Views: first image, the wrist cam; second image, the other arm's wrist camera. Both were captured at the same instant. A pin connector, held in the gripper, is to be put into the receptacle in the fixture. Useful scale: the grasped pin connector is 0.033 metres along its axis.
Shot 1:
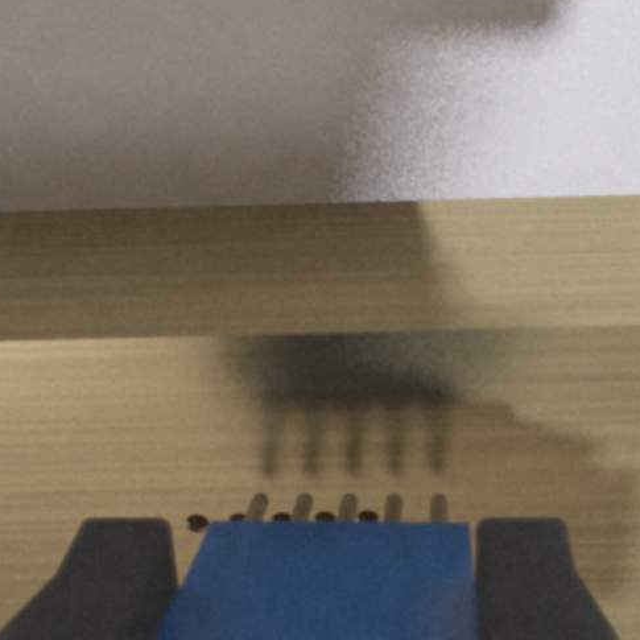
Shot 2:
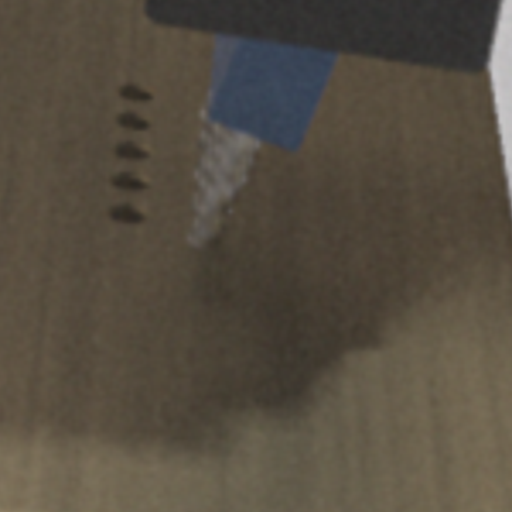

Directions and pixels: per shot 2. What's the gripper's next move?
Swing the pin connector's tail end 16° left, pivoting on its leading end. Move the pin connector 5 mm left and 8 mm away from the camera. Then guide it straight in.
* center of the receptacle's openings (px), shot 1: [282, 521]
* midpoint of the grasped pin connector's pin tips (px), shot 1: [349, 501]
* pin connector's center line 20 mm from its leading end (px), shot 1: [327, 617]
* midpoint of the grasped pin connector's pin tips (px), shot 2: [207, 178]
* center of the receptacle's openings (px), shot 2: [133, 150]
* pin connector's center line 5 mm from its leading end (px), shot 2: [234, 113]
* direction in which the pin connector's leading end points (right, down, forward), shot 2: [-0.35, 0.78, 0.52]
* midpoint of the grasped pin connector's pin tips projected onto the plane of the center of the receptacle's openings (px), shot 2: [205, 208]
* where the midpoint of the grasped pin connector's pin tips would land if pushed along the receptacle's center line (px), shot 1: [351, 486]
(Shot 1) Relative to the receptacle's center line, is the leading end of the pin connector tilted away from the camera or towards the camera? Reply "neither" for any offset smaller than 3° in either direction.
away
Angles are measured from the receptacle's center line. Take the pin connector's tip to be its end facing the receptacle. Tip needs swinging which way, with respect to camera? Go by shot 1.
Toward the camera.
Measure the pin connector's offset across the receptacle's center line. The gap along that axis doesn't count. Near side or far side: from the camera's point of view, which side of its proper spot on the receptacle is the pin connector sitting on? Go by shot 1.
Near side
